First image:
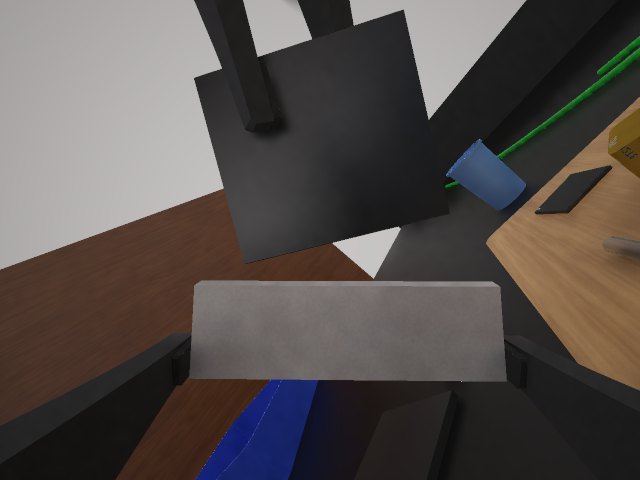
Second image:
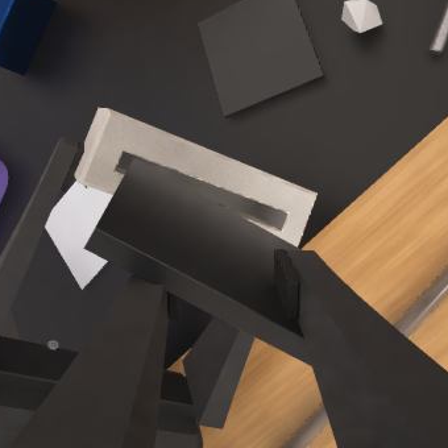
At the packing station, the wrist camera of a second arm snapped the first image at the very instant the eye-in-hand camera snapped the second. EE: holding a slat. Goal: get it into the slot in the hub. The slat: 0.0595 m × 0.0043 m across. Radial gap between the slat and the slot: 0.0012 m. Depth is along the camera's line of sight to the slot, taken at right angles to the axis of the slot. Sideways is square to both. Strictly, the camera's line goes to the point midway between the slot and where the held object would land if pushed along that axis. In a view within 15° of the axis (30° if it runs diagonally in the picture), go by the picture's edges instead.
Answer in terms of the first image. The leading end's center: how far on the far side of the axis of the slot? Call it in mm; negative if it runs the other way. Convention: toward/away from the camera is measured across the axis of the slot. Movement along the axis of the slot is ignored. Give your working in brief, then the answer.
The first image: leading end at (343, 239), slot at (342, 281)
The second image: leading end at (219, 212), slot at (208, 194)
Let g be the gap along the axis, d the offset away from the first image's camera, and s the offset to the right in the first image
s ≈ 0.2 mm
In the first image it looks 12.1 mm out along the axis: 1.0 g - 0.02 d = 12.1
In the second image it looks 3.1 mm across the axis (down is positive): -1.0 d - 0.08 s = 3.1
Solving: g = 12.0 mm, d = -3.1 mm
Answer: -3.1

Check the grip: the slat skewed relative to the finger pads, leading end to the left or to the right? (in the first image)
left

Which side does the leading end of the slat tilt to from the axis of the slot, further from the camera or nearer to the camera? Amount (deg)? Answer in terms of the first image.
further, 13°

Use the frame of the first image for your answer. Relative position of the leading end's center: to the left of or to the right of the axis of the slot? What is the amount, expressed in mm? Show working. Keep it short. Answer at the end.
Leading end at (343, 239), slot at (342, 281)
Gap along the axis ≈ 12.0 mm
Pushed straight in, it lands at (343, 281)
Its miss has a component of 0.8 px to the right
Scale that way ≈ 3.48 px/mm
Offset = 0.8 / 3.48 = 0.2 mm
Answer: right, 0.2 mm

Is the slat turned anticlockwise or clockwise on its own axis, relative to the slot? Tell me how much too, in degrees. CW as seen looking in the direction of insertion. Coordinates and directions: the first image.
clockwise, 6°

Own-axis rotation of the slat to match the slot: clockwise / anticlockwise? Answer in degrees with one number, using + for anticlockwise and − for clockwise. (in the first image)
6

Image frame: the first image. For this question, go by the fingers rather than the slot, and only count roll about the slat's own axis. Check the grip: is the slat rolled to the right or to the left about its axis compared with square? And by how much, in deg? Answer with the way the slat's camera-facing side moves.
left, 30°

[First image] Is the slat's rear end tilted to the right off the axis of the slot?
no

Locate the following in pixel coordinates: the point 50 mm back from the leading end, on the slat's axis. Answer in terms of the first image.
(300, 65)

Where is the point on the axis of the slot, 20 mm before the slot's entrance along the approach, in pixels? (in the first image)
(342, 215)

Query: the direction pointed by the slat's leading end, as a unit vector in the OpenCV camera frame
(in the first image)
[0.25, 0.97, 0.07]

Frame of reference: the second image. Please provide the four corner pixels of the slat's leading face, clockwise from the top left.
(134, 157), (307, 252), (299, 264), (127, 169)

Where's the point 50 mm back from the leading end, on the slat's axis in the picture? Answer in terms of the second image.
(239, 303)

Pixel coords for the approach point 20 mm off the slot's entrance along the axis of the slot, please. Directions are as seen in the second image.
(233, 208)

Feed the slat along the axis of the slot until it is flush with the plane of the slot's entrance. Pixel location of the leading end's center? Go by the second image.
(205, 203)
